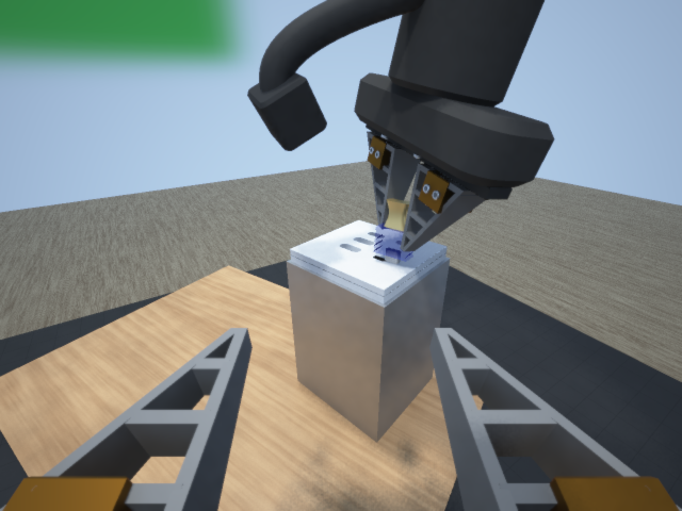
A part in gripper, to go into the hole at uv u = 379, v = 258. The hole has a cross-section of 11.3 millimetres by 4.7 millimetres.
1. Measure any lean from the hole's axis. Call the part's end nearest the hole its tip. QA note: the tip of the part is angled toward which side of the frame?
Left

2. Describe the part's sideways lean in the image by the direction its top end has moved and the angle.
Right, 3°

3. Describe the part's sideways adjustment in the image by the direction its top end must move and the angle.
Left, 3°

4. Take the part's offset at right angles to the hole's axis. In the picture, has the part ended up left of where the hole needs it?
No

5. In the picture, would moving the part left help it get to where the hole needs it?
Yes

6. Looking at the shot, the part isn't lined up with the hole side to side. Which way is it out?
Right

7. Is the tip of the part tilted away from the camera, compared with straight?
No

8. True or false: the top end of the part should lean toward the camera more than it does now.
True

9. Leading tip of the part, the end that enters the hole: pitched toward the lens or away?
Toward the lens

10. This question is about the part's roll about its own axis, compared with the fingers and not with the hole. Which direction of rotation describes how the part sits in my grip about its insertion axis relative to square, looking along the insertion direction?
Counterclockwise

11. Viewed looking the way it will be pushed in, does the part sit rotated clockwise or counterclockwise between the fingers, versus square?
counterclockwise

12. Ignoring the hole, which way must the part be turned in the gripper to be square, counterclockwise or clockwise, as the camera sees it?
It must be turned clockwise in the gripper.

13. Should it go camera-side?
No.

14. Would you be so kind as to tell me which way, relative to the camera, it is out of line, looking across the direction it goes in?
Toward the camera

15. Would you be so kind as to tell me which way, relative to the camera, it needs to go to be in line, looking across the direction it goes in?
Away from the camera
